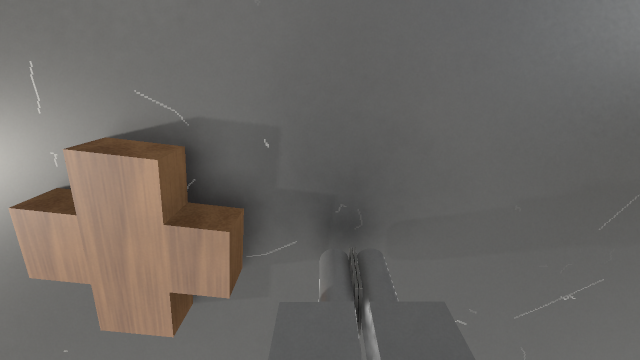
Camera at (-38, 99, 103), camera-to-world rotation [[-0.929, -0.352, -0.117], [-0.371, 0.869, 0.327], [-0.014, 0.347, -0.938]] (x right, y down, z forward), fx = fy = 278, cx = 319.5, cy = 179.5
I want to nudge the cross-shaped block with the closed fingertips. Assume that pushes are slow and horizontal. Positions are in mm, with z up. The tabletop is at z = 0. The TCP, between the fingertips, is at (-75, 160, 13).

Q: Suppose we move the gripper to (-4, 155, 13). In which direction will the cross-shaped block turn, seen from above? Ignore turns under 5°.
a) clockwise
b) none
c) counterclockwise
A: c

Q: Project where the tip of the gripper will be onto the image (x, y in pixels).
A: (174, 194)

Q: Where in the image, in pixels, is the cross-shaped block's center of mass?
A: (141, 241)

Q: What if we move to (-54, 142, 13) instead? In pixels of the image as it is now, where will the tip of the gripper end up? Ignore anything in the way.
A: (317, 212)

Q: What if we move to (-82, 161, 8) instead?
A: (367, 266)

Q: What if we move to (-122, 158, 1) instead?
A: (447, 279)

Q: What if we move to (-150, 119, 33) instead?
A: (638, 286)

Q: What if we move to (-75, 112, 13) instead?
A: (410, 157)
